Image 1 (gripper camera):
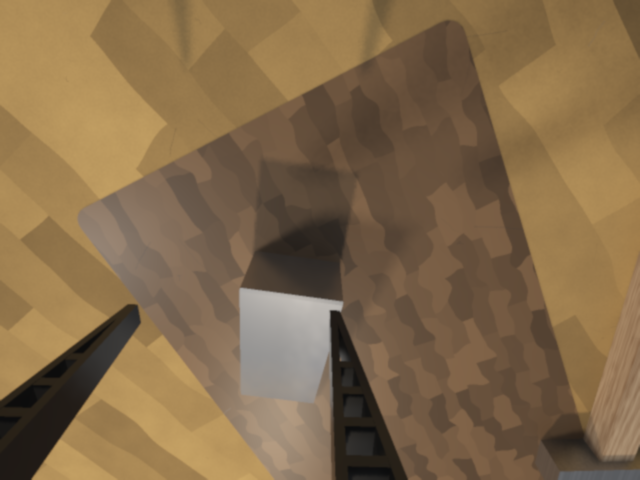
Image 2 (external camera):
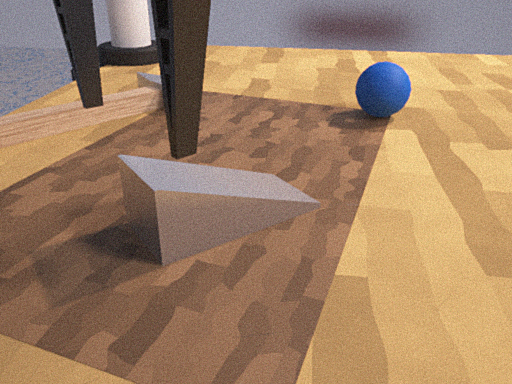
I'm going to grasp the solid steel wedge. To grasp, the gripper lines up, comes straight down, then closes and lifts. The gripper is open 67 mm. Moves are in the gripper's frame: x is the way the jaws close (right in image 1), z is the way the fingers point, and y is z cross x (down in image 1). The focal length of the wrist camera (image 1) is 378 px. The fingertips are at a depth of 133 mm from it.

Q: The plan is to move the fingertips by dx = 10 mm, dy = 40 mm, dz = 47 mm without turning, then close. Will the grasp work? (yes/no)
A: yes

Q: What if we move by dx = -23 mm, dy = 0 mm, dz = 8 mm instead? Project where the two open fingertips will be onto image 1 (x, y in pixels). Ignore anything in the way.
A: (86, 299) and (266, 305)

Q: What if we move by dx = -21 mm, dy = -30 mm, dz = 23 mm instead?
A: (98, 211) and (275, 216)

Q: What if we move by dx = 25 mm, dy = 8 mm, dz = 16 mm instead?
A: (223, 309) and (391, 314)
